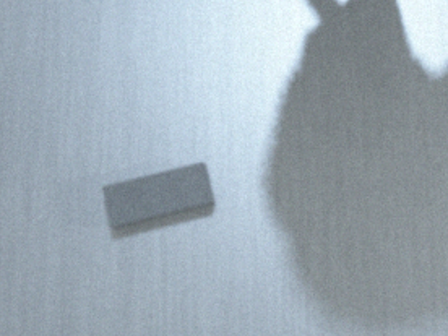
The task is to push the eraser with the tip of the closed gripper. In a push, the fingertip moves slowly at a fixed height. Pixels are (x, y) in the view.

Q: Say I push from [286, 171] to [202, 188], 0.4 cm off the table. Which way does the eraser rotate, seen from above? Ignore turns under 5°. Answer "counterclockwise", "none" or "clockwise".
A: none
